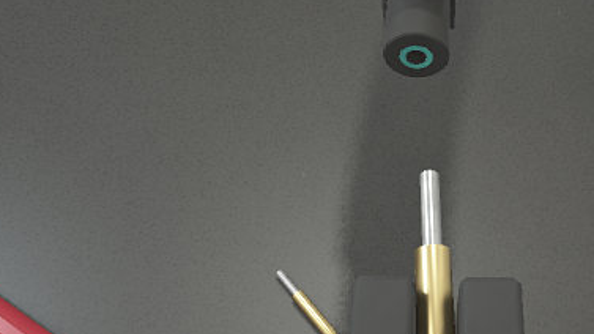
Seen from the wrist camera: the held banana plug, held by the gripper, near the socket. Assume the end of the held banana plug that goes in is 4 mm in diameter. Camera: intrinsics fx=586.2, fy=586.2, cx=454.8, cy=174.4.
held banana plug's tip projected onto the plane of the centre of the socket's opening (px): (431, 85)
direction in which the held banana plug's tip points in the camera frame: [-0.06, -0.86, 0.50]
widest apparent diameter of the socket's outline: 21 px
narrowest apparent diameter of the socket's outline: 14 px
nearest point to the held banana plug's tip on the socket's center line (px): (412, 148)
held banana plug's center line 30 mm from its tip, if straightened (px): (425, 311)
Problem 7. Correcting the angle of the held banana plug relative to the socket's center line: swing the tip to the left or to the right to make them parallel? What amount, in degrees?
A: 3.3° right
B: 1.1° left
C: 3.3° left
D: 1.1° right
A
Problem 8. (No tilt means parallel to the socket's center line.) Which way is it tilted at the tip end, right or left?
left
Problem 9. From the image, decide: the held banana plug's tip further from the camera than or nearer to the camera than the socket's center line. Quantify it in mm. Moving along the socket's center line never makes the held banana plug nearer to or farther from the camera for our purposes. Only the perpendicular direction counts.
further, 9 mm
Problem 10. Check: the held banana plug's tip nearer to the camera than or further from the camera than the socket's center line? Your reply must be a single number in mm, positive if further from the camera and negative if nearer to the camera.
9
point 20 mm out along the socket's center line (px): (412, 132)
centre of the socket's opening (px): (416, 57)
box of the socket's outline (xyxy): [405, 49, 426, 64]
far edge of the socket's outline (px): (416, 64)
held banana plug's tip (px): (429, 172)
